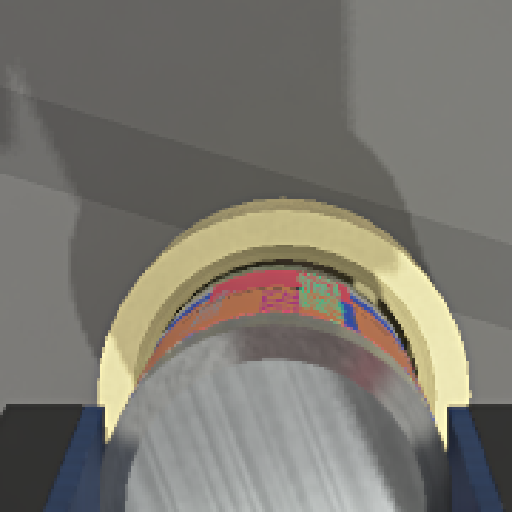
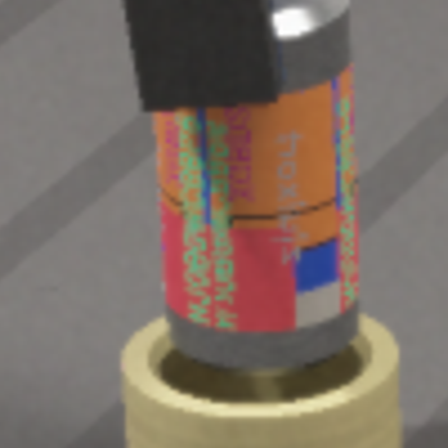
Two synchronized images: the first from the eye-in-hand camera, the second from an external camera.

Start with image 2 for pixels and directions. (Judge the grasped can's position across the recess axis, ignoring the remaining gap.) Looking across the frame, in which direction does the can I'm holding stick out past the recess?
To the right.

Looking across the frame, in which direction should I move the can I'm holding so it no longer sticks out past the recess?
To the left.

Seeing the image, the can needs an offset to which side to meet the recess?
The left
